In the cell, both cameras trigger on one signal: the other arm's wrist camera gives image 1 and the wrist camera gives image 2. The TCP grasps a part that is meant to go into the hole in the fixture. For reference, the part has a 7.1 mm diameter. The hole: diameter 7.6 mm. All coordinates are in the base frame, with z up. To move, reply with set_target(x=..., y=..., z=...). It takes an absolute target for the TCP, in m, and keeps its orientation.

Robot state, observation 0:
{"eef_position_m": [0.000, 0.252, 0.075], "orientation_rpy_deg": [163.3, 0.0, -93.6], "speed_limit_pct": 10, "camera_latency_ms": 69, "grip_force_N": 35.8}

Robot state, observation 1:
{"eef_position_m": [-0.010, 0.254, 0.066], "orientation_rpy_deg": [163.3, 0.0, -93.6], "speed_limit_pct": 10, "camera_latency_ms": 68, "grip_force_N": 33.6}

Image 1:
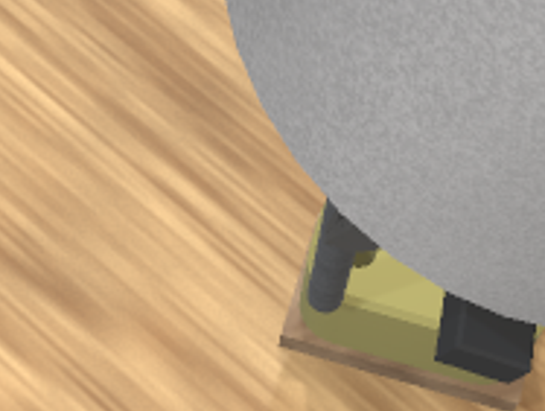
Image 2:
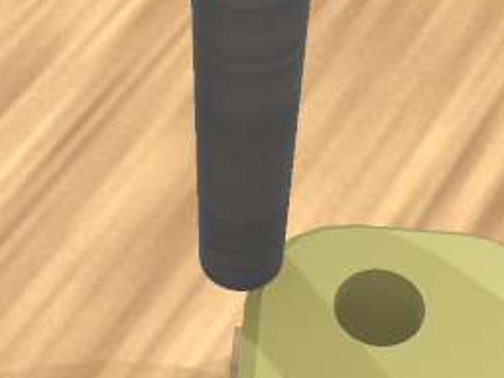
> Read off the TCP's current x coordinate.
-0.010

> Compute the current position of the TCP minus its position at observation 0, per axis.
[-0.010, 0.002, -0.009]

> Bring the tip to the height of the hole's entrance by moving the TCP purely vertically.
set_target(x=-0.010, y=0.254, z=0.065)

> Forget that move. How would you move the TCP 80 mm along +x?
set_target(x=0.070, y=0.254, z=0.066)
